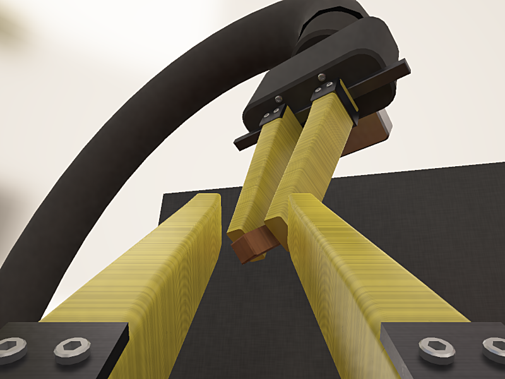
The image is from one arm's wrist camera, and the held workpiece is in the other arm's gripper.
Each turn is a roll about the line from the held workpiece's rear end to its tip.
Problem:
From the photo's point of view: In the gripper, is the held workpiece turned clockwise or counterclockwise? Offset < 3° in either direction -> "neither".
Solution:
Counterclockwise
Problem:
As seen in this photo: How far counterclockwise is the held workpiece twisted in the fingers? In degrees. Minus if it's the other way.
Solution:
15
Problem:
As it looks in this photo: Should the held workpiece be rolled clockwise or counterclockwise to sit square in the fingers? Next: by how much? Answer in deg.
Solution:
15° clockwise
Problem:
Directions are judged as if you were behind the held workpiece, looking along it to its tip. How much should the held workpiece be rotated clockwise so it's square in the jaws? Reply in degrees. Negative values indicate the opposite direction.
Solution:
-15
